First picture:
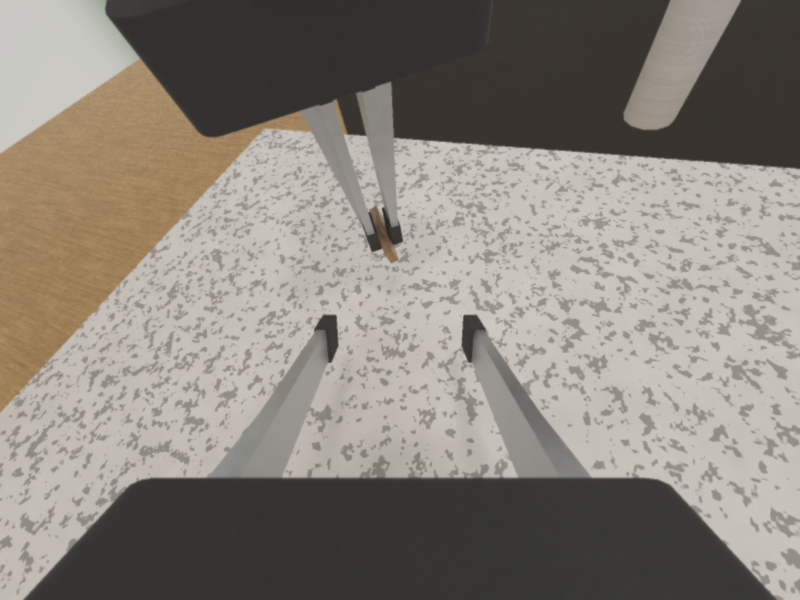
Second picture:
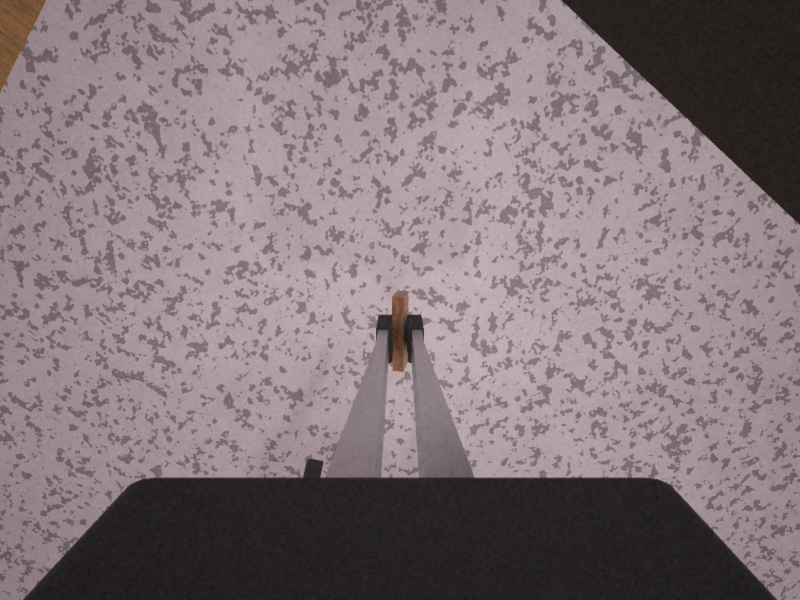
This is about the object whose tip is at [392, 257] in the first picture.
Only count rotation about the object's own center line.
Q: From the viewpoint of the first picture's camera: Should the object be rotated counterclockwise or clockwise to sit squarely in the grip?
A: clockwise
